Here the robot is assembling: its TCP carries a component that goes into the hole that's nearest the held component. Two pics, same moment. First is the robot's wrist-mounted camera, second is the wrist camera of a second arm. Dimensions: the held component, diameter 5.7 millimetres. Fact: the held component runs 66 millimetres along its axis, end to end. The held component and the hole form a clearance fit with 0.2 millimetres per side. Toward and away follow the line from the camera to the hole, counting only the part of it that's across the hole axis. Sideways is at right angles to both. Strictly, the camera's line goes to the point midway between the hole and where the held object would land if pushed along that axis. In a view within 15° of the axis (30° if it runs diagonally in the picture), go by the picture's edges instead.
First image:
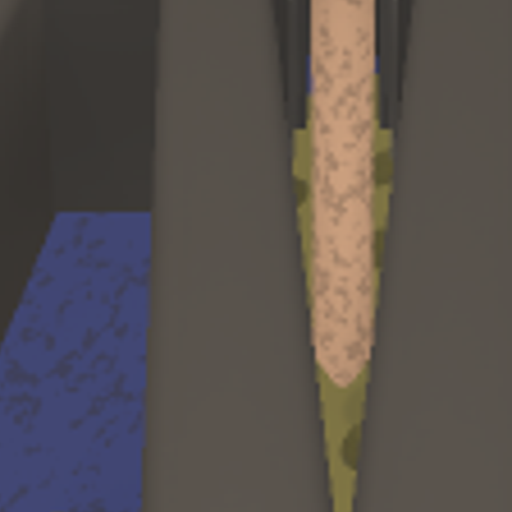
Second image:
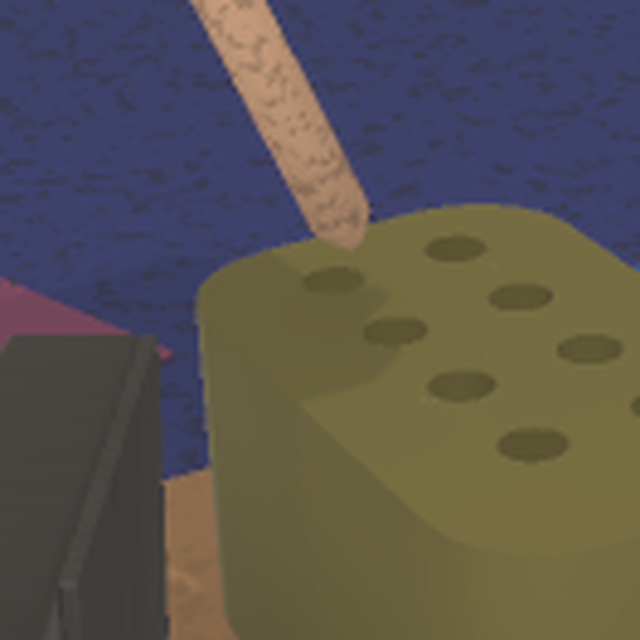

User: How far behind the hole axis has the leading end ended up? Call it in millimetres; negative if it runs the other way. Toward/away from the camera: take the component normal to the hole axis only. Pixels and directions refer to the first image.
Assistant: +3.4
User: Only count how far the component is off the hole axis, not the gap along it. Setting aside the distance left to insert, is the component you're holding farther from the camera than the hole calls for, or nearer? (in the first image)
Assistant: Farther
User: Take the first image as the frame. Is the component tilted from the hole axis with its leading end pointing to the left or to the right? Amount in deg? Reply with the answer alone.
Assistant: 25° left
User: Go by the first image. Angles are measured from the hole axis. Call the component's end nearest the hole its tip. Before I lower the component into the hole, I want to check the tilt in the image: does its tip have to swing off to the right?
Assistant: Yes
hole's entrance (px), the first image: [368, 442]
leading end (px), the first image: [342, 379]
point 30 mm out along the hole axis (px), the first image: [232, 217]
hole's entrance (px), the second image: [333, 280]
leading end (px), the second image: [353, 242]
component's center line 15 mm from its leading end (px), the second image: [294, 127]
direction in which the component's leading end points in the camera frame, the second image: [0.31, 0.70, 0.64]
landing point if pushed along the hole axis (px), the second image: [356, 292]
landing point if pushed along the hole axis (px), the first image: [363, 415]
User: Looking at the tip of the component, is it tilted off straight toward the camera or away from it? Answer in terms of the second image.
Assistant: Away
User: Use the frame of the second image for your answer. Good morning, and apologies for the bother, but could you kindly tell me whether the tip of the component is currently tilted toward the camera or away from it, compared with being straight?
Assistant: Away
